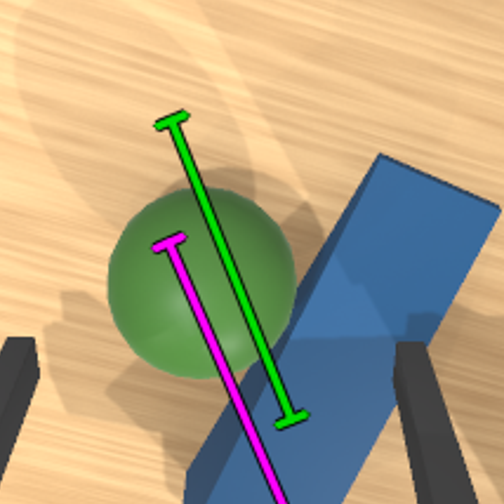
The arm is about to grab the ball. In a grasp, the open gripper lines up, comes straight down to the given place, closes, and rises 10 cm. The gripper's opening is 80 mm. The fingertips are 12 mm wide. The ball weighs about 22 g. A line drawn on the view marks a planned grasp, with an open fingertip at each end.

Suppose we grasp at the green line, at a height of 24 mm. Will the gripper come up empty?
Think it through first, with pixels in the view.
Open fingertips: [171, 120] and [291, 419]
Way in: clear.
The fingers overlap it by 17 mm from their tips.
Width at the pads: 38 mm
Once gripped, the pads press on it about 15° from head-on.
Weight: about 22 g
Center of mass: [202, 281], 8 mm horizontally from the middle of where it's gripped
The pads can hold that.
Answer: No.
